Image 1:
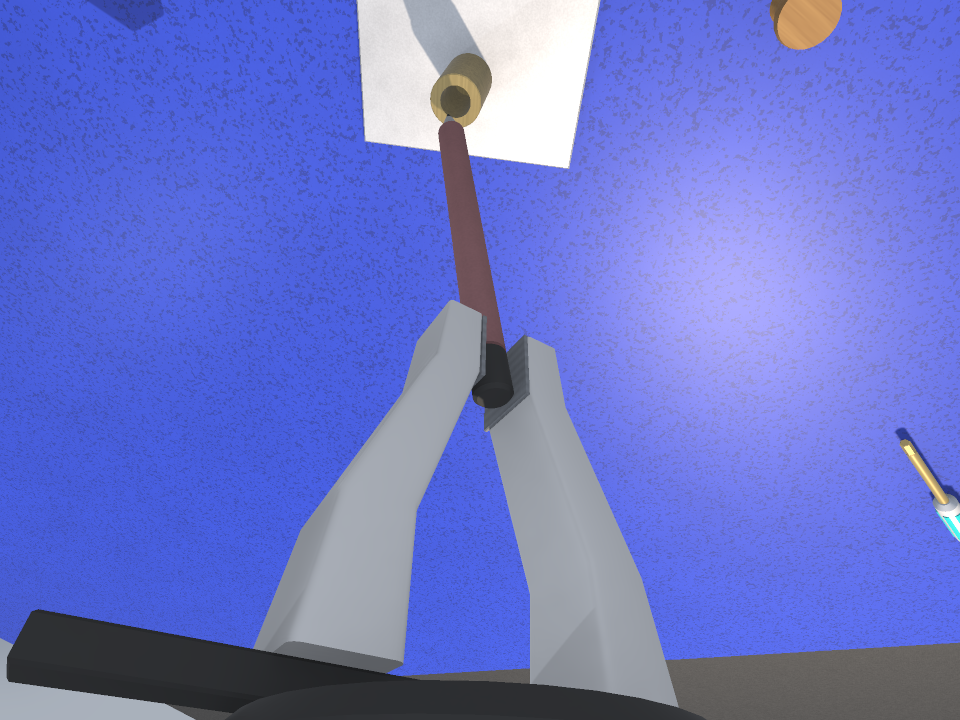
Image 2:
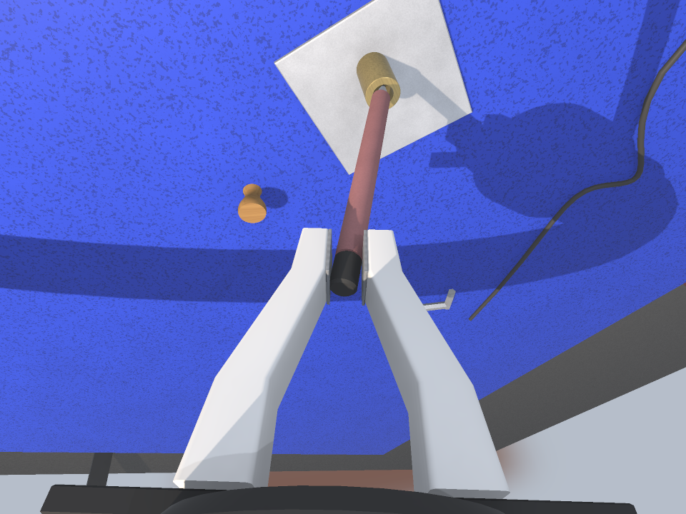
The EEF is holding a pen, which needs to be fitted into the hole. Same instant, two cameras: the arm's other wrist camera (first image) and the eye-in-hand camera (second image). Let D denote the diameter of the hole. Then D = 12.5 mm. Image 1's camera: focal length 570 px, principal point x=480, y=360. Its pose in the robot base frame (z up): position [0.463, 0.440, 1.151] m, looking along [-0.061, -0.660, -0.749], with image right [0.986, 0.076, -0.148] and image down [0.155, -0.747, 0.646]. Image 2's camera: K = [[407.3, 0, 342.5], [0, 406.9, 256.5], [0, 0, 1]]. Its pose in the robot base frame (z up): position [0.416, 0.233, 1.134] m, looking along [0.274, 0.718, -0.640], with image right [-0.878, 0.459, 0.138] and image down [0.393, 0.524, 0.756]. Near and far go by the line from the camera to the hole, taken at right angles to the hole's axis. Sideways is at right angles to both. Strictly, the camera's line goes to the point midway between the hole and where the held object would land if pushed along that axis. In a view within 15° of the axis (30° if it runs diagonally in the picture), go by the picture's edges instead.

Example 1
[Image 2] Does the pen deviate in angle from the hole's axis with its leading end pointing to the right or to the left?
Right

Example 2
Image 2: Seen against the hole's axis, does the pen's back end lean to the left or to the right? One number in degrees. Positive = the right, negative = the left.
-16

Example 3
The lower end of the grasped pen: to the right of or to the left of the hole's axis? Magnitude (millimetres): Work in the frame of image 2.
2.4 mm right

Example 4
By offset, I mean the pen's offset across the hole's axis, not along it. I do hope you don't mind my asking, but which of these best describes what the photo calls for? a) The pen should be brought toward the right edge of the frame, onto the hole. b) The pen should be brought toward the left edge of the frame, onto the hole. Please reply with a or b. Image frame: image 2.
b

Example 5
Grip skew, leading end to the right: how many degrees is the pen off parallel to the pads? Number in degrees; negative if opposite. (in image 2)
8

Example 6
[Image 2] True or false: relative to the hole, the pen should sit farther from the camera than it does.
True

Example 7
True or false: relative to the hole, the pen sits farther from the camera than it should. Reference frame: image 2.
False

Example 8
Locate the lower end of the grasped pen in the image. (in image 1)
x=448, y=115

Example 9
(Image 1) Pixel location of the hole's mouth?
x=455, y=101

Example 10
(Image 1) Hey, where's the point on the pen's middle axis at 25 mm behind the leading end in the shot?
x=453, y=146

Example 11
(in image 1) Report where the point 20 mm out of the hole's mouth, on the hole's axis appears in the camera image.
x=445, y=118

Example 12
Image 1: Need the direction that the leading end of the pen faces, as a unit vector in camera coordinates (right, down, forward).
[-0.11, -0.76, 0.65]

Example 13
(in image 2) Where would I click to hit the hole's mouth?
x=383, y=94

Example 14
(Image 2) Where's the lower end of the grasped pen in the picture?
x=383, y=85

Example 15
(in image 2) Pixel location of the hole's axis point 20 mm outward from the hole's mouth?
x=390, y=113

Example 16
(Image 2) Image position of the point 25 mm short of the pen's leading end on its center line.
x=379, y=108

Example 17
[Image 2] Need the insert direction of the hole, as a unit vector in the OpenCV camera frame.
[-0.14, -0.76, 0.64]

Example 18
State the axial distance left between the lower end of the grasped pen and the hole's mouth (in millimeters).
0.3

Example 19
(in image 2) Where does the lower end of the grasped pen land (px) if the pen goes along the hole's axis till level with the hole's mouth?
x=383, y=84

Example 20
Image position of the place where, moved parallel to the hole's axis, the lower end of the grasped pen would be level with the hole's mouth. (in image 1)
x=448, y=114
